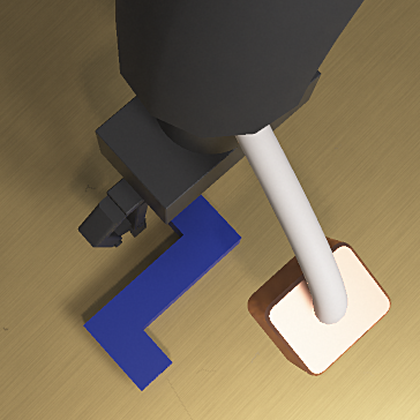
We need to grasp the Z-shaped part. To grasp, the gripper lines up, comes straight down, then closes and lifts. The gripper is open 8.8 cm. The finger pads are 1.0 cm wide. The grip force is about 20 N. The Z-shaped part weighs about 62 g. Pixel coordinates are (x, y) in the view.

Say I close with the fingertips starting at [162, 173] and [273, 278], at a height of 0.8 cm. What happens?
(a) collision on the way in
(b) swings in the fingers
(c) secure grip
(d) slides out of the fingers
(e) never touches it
c
